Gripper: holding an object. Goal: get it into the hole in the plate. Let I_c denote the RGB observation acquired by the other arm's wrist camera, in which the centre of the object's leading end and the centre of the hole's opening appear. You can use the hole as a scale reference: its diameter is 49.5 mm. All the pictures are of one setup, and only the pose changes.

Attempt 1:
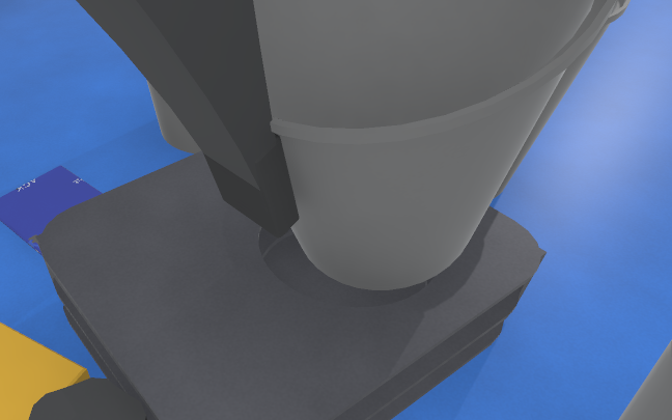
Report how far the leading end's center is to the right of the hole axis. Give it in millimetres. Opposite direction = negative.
7

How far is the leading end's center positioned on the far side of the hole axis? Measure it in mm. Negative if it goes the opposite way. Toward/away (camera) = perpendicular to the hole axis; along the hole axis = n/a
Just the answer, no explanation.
3

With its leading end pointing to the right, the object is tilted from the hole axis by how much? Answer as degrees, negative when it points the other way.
8.2

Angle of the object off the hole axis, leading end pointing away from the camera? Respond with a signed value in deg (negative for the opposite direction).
18.2
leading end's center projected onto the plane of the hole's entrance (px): [376, 236]

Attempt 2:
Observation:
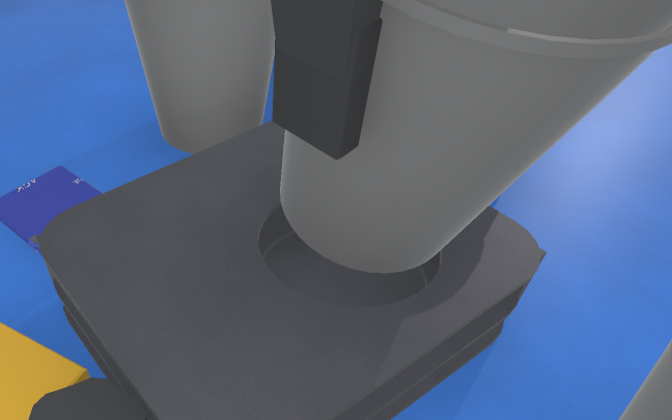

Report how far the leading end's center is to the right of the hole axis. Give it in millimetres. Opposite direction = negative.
2

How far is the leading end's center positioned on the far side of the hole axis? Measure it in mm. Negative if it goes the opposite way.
3

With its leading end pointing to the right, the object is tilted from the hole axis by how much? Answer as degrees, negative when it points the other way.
-10.0

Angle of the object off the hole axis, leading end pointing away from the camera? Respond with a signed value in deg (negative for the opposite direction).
8.1
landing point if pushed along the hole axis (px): [358, 233]

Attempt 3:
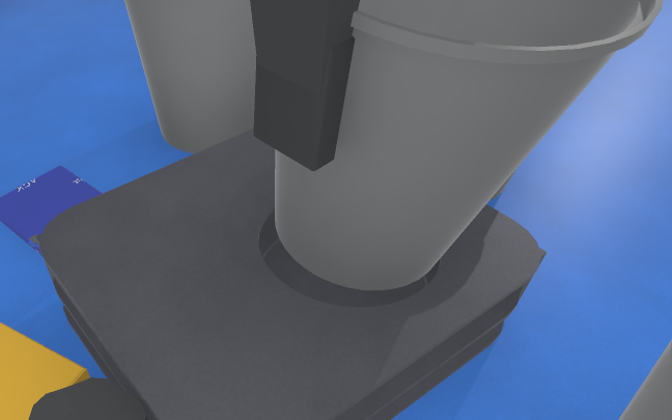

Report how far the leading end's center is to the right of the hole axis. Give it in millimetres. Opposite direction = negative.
2

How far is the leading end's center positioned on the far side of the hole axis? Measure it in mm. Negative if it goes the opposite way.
3

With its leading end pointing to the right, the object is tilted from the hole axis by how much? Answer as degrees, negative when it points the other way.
-6.2

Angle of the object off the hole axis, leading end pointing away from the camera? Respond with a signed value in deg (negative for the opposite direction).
3.4
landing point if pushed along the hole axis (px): [355, 234]

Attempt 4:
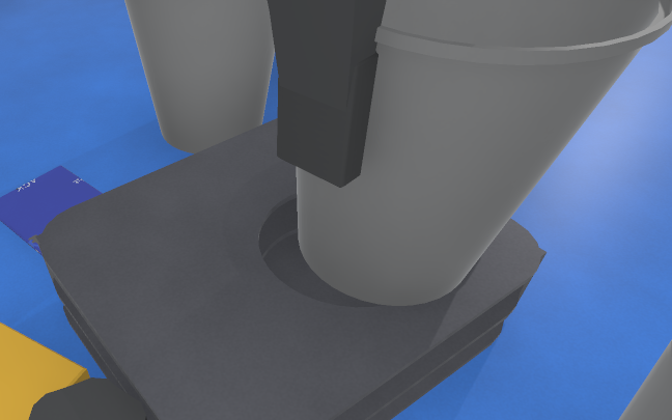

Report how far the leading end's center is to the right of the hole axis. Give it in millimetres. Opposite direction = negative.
9

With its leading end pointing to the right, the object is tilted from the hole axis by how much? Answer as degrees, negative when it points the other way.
-2.2

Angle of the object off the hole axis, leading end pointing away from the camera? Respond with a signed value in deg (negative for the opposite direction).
1.0
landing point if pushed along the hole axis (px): [381, 244]

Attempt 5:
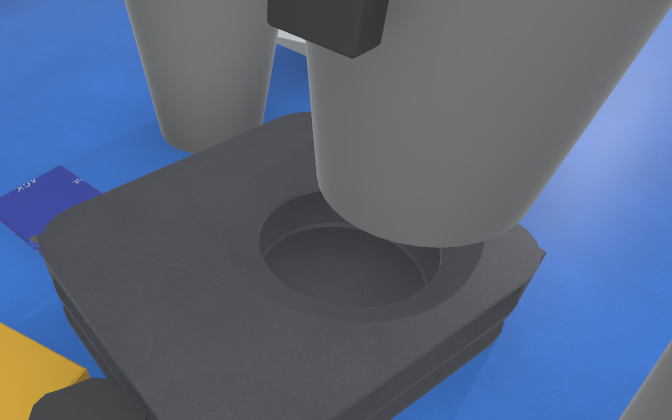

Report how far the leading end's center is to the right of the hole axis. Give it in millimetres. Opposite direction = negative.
13

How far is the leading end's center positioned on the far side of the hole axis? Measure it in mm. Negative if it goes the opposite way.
-8

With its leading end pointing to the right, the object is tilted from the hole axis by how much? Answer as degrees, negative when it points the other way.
1.6

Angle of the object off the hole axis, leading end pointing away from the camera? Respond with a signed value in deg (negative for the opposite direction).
2.9
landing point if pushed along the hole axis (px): [393, 269]

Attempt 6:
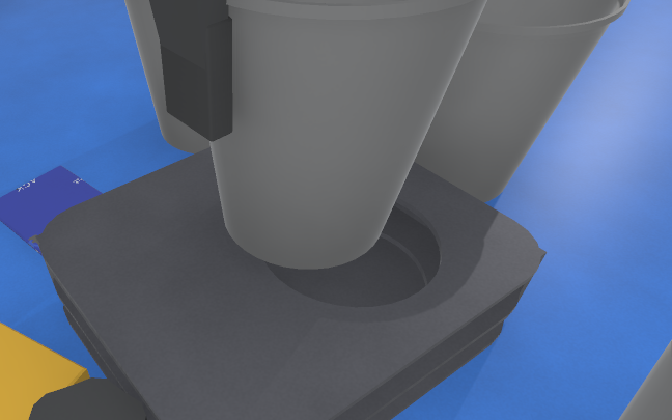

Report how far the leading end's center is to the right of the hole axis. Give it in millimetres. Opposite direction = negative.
-14

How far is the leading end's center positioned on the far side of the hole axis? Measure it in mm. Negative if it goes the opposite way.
8

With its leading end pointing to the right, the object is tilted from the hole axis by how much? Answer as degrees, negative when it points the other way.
-0.6

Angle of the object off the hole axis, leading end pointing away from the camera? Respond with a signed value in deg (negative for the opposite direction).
-0.8
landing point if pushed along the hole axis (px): [301, 215]

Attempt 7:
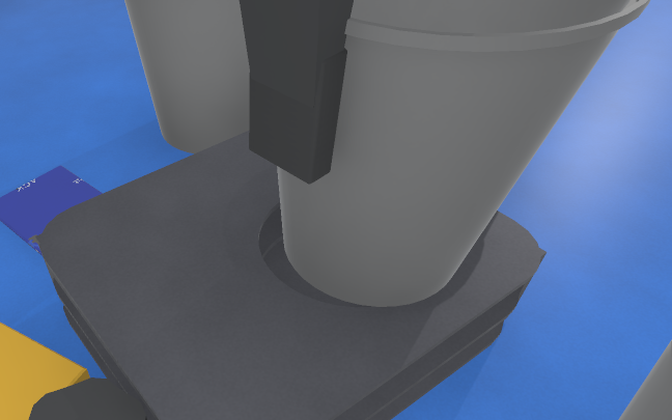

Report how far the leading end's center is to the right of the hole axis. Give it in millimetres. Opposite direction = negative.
5

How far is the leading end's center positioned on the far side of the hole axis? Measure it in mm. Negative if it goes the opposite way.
-3

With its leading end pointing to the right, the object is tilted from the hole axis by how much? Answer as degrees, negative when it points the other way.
-0.7
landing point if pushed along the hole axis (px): [367, 249]

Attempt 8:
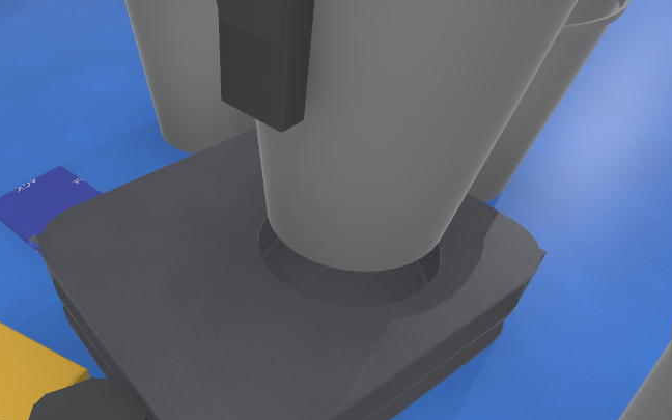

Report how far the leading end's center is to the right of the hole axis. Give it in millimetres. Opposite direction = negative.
0

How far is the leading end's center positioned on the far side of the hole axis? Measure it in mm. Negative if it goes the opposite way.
0

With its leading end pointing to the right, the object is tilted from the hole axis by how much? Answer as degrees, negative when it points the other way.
0.0

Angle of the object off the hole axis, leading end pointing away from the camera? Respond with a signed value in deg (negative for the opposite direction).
0.0
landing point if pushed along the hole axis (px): [348, 239]
